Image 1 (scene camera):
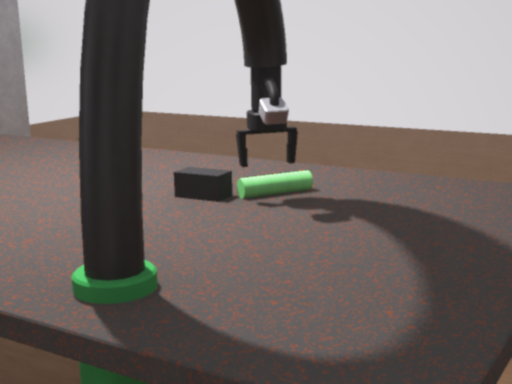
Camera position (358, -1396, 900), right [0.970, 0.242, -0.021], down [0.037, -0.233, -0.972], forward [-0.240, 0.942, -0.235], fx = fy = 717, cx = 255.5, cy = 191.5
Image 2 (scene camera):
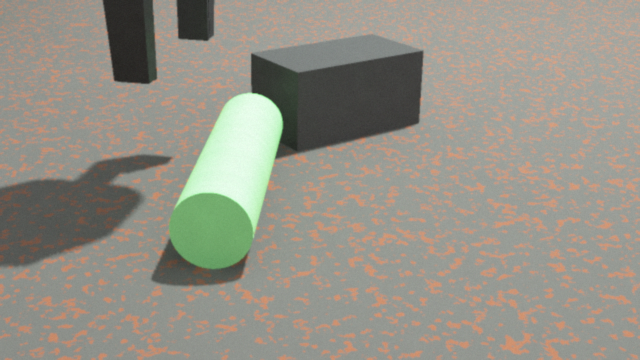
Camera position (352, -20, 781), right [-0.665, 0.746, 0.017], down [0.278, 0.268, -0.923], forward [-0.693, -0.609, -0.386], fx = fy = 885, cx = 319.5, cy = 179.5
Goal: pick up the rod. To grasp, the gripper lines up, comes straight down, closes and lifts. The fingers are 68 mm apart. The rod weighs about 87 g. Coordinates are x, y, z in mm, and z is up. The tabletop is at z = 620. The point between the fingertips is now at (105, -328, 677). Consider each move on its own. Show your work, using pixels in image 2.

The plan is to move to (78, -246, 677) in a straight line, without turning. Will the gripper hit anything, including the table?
Path of the gripper's tip: (168, 57) to (346, 81)
Height above the table: 57 mm to 57 mm
Nothing is in the way.
Answer: No

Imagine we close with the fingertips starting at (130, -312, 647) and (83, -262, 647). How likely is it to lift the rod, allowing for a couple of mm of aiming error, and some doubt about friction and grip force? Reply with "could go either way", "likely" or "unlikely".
Open fingertips: (152, 144) and (309, 145)
Their height above the table: 27 mm
Way in: clear.
The fingers overlap it by 5 mm from their tips.
They meet a corner or a slope.
That's too steep for friction to hold.
Answer: unlikely

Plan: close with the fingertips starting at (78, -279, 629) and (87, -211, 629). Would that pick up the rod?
Open fingertips: (290, 168) and (395, 217)
Their height above the table: 9 mm
Way in: a finger hits the rod at (264, 131).
Answer: No

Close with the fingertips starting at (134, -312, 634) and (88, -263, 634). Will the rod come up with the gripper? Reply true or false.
Open fingertips: (144, 173) and (300, 174)
Their height above the table: 14 mm
Way in: clear.
The fingers overlap it by 18 mm from their tips.
Width at the pads: 32 mm
Once gripped, the pads press on it head-on.
Weight: about 87 g
Center of mass: (233, 169), 1 mm horizontally from the middle of where it's gripped
The pads can hold that.
Answer: true

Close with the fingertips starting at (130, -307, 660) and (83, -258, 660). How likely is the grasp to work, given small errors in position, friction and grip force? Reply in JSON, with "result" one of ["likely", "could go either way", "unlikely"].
Open fingertips: (156, 116) and (316, 117)
Their height above the table: 40 mm
Way in: clear.
Between the pads: nothing. They close 9 mm short of it.
Answer: {"result": "unlikely"}

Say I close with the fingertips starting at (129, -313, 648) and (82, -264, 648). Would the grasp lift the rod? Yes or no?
Open fingertips: (152, 139) and (308, 139)
Their height above the table: 28 mm
Way in: clear.
The fingers overlap it by 3 mm from their tips.
They meet a corner or a slope.
That's too steep for friction to hold.
Answer: No
